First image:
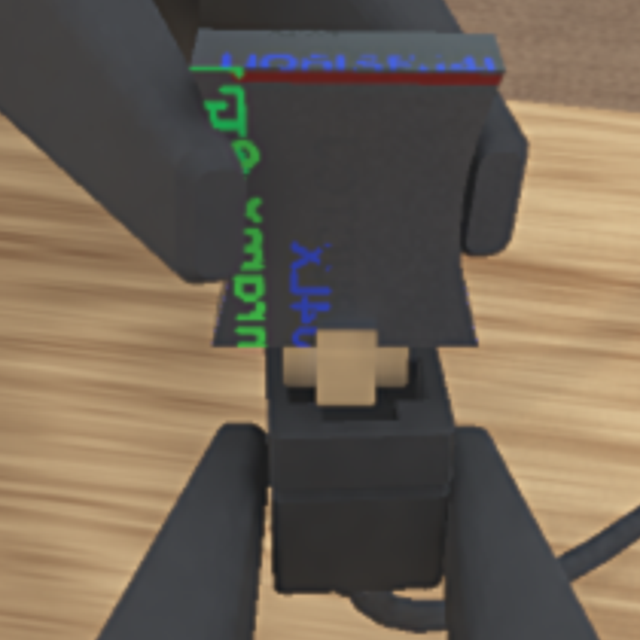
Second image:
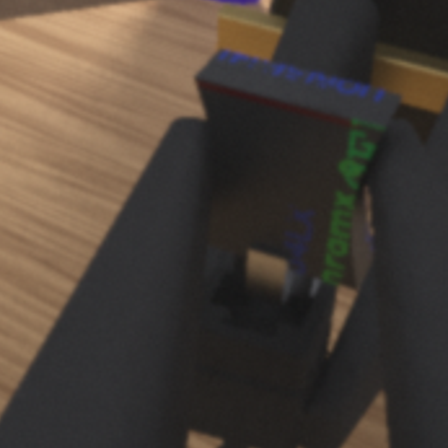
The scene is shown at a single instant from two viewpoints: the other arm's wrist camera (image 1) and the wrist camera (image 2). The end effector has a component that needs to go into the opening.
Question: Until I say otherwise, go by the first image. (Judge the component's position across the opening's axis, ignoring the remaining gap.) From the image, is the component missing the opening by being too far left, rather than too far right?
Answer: Yes
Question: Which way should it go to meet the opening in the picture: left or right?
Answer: Right
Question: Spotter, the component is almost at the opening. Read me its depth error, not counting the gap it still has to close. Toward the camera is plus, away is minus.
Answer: +2.5 mm
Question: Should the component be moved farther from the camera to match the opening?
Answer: Yes
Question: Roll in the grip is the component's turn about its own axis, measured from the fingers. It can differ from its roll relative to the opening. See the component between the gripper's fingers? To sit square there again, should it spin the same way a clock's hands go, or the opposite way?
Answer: It should spin the opposite way to a clock's hands, by 20°.
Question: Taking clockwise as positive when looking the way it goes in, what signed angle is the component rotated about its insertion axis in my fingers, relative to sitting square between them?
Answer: 20°
